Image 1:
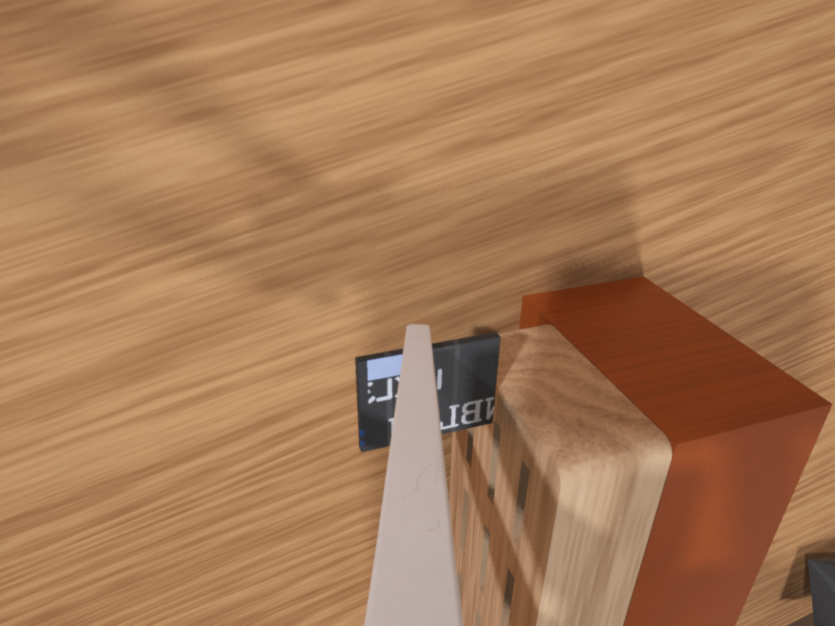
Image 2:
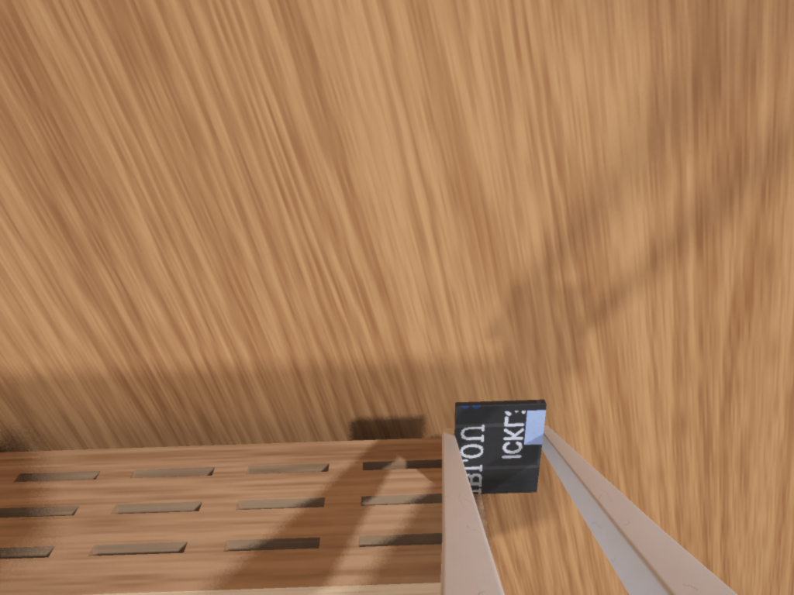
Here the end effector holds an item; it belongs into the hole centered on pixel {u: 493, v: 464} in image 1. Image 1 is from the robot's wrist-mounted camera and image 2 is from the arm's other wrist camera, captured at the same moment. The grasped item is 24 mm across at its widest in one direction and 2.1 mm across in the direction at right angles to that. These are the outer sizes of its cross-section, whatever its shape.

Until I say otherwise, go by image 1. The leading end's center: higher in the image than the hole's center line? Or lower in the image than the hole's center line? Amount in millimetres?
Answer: higher, 19.3 mm

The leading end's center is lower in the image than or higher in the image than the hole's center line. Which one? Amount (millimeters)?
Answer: higher, 19.3 mm

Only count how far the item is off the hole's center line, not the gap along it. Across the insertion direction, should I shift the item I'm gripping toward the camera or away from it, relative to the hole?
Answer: I should shift it away from the camera.

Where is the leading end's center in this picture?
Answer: [495, 379]

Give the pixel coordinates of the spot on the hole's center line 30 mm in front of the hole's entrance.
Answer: [377, 492]

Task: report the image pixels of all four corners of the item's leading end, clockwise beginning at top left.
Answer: [497, 331], [501, 336], [493, 423], [489, 417]

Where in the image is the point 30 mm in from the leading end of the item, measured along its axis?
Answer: [367, 404]

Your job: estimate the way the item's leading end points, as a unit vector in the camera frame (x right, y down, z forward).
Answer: [0.95, -0.15, 0.29]

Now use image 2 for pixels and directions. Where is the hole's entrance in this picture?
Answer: [404, 499]

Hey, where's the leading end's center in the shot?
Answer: [494, 491]

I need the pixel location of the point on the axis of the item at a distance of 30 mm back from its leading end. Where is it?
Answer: [500, 408]

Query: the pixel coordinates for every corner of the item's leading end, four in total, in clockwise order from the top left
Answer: [453, 490], [535, 487], [536, 492], [453, 495]

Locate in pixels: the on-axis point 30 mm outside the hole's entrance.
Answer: [402, 417]

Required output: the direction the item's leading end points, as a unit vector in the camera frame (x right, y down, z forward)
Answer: [0.03, 0.89, 0.46]

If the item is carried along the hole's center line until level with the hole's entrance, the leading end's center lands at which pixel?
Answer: [494, 495]

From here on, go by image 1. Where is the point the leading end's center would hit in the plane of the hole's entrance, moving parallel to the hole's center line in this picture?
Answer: [501, 377]

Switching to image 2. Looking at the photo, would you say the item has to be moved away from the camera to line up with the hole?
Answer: No
